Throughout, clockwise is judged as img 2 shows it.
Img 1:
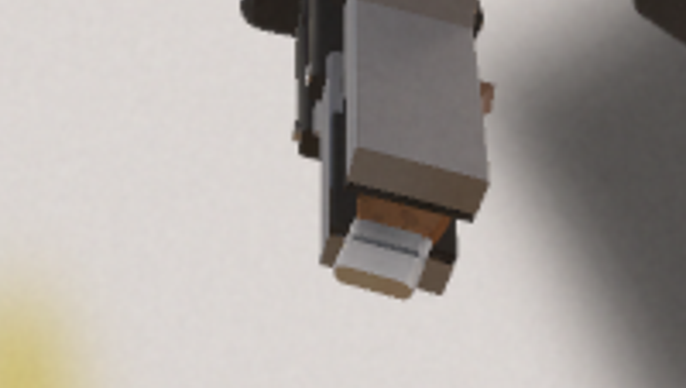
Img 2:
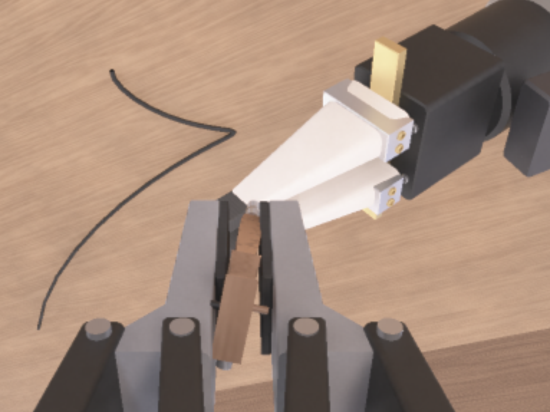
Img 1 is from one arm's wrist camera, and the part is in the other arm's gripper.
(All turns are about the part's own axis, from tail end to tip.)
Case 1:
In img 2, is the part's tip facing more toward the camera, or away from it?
away

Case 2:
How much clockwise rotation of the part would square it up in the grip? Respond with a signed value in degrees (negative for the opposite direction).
-11

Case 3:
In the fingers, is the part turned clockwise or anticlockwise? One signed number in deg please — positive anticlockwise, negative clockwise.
-11
